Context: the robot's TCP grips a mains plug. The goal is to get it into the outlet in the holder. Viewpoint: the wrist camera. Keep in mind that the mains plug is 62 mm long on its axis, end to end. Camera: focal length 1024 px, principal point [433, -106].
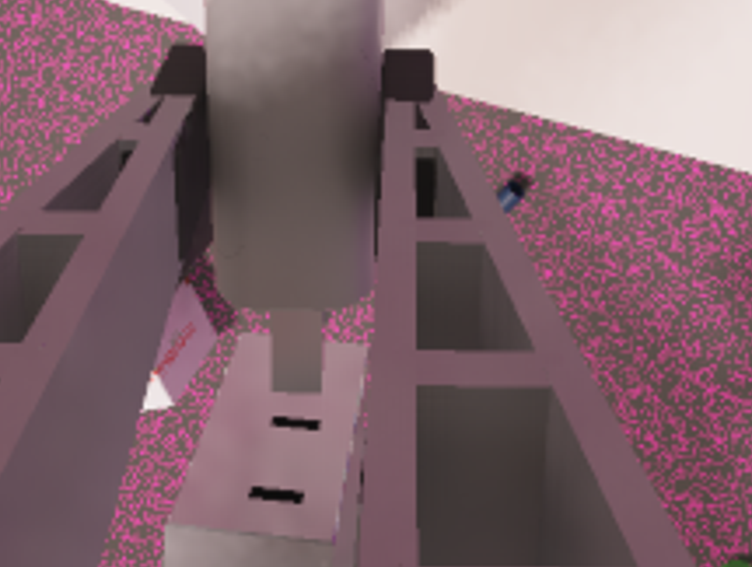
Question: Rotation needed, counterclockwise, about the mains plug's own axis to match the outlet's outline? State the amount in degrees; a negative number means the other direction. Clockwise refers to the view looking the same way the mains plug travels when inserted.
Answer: -4
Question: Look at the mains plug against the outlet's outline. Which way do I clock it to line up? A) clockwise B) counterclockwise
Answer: A
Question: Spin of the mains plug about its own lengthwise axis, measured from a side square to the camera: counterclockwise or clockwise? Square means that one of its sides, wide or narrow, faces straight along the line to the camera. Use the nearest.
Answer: Clockwise
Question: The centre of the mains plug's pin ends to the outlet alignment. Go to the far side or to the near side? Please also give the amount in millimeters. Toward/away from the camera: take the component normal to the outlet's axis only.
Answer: Near side, 5.3 mm
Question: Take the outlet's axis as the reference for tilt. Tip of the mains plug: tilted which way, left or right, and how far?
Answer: 3° to the right
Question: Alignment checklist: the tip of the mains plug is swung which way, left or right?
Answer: right
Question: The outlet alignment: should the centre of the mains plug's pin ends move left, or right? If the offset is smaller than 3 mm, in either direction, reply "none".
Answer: none
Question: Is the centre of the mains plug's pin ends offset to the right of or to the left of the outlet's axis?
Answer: Right
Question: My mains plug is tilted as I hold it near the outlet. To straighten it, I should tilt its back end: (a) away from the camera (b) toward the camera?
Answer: a
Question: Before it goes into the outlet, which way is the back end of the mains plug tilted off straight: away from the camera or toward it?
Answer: The back end is tilted 7° toward the camera.
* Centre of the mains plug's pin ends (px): [302, 353]
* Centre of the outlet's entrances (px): [286, 457]
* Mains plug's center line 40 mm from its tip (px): [300, 87]
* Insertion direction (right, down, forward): [-0.08, 0.98, 0.20]
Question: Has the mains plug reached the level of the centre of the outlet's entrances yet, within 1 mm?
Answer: No
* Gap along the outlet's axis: 11.4 mm
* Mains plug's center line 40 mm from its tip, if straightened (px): [319, 70]
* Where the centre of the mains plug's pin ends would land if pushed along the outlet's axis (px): [298, 428]
